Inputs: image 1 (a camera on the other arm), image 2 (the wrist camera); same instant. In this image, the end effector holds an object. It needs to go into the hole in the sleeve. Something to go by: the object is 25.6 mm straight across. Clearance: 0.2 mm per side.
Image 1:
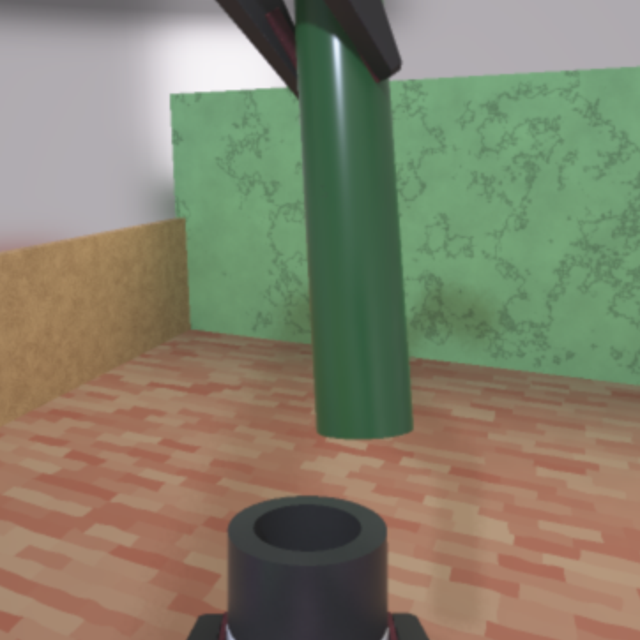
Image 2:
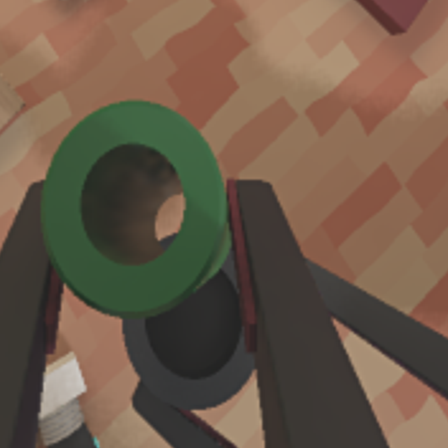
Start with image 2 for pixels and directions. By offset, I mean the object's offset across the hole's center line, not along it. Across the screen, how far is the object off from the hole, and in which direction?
3 mm to the left
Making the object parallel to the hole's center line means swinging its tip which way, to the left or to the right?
left
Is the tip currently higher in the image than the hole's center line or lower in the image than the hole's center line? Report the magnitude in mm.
20 mm higher
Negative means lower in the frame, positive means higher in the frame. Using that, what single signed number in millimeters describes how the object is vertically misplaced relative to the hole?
+20 mm
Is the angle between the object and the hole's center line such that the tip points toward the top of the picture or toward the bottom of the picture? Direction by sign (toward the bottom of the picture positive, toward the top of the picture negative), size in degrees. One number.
0
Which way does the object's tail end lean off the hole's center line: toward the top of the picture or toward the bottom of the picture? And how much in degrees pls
0°
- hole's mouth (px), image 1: [307, 525]
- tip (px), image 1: [364, 429]
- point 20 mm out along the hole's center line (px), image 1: [307, 441]
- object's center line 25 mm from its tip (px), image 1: [358, 333]
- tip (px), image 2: [183, 226]
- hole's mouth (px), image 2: [193, 316]
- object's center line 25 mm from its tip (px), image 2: [177, 223]
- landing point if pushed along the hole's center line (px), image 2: [180, 228]
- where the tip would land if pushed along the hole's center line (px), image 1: [365, 504]
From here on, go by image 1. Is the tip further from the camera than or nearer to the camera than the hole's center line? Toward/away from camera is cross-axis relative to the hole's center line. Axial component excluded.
further
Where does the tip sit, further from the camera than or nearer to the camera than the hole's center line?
further
